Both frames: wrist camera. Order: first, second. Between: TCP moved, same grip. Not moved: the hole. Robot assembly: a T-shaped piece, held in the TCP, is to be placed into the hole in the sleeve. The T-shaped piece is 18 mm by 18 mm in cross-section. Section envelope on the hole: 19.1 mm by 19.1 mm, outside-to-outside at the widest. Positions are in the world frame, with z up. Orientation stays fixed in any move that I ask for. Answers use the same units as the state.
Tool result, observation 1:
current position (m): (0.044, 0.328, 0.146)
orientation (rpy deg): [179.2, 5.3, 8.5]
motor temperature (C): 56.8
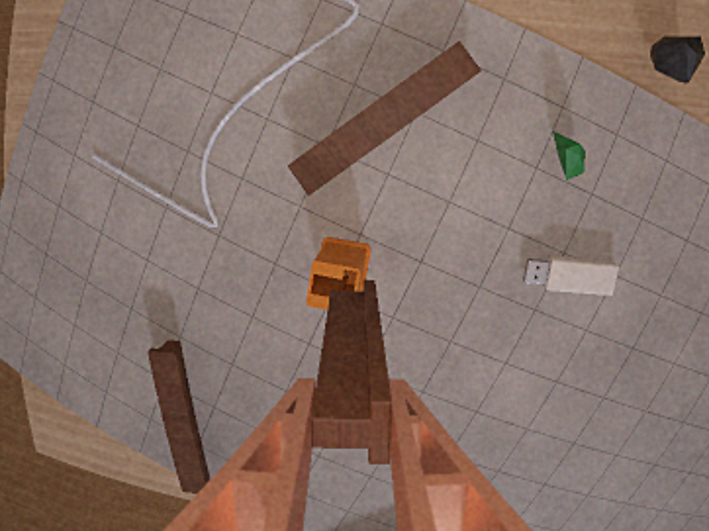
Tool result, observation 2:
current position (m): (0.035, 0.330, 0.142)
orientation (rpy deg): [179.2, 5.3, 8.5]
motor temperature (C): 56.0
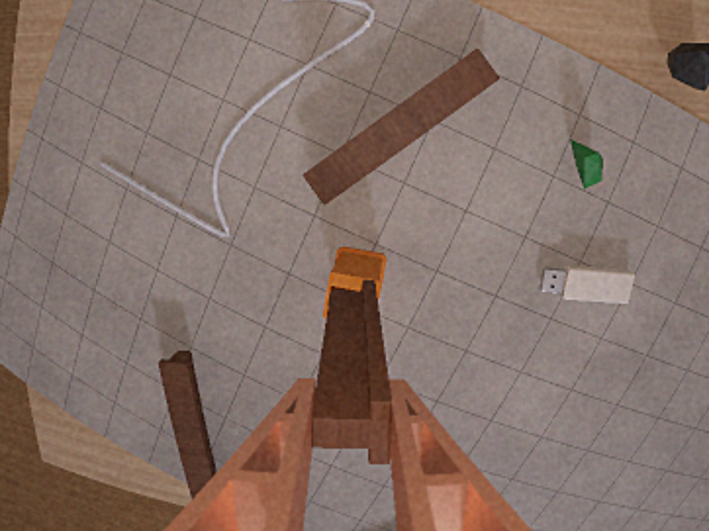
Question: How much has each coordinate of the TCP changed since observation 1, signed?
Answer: (-0.009, 0.002, -0.004)

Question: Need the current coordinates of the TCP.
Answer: (0.035, 0.330, 0.142)
